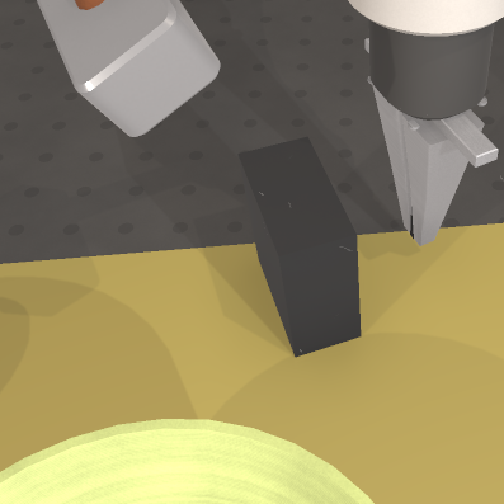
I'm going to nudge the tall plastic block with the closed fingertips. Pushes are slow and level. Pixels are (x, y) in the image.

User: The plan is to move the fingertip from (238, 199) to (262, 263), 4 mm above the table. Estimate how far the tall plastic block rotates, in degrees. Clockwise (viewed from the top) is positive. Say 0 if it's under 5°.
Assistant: -14

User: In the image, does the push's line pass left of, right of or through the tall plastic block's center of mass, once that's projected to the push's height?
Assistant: Left of it

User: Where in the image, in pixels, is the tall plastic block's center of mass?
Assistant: (301, 248)

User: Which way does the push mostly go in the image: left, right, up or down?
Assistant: down
